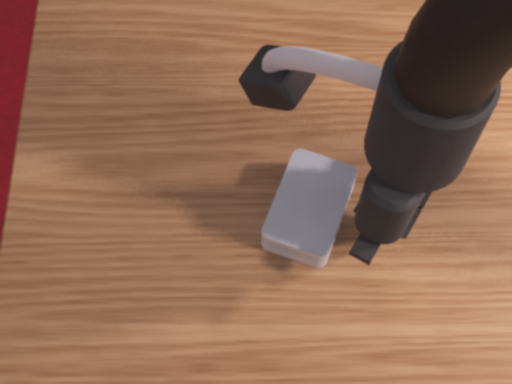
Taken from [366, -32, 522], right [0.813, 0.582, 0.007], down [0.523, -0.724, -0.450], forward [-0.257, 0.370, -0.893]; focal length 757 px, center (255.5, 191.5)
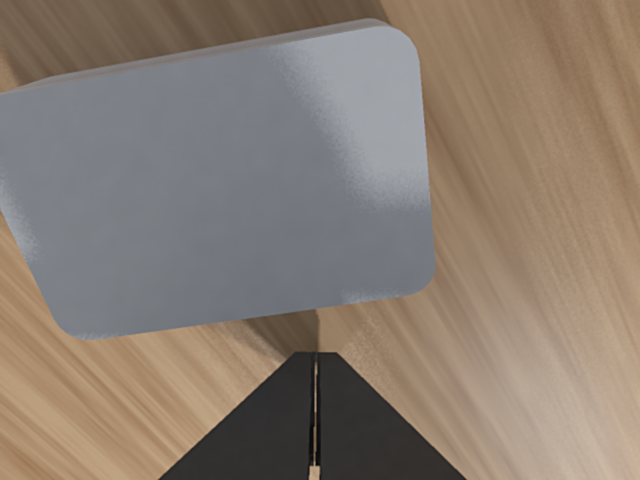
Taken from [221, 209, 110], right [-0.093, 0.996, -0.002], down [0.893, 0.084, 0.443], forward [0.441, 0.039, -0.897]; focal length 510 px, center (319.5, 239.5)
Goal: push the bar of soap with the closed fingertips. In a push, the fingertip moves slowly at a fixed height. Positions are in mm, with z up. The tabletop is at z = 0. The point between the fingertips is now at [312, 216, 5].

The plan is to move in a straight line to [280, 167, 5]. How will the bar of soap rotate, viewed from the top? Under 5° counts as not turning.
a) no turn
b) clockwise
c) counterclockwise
b
